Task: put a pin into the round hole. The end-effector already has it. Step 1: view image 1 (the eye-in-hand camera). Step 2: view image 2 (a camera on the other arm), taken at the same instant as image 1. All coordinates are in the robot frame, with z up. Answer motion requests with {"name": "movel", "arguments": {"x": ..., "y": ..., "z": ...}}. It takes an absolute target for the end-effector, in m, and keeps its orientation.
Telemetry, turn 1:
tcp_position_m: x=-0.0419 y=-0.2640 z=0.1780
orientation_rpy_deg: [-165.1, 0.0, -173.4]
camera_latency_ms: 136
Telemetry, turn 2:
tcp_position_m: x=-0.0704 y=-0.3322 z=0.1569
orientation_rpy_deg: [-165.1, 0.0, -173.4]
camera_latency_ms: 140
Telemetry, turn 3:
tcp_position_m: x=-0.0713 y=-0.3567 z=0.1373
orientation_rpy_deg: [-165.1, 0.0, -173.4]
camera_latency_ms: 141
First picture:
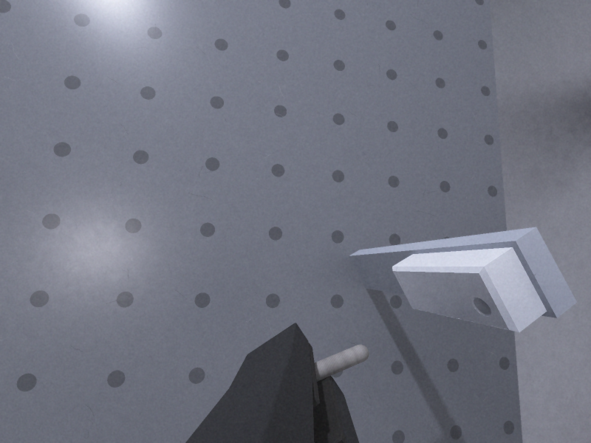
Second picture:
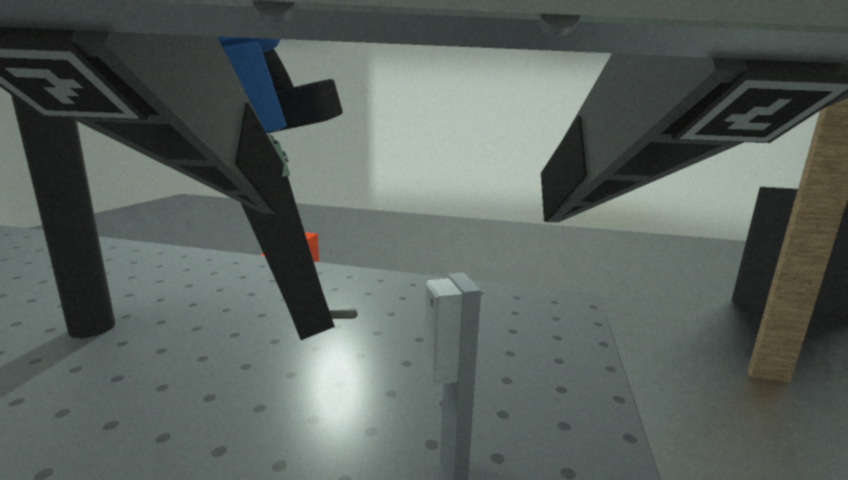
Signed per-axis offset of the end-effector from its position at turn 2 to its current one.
x=-0.0009 y=-0.0245 z=-0.0196
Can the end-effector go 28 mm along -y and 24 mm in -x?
{"name": "movel", "arguments": {"x": -0.0953, "y": -0.3847, "z": 0.1373}}
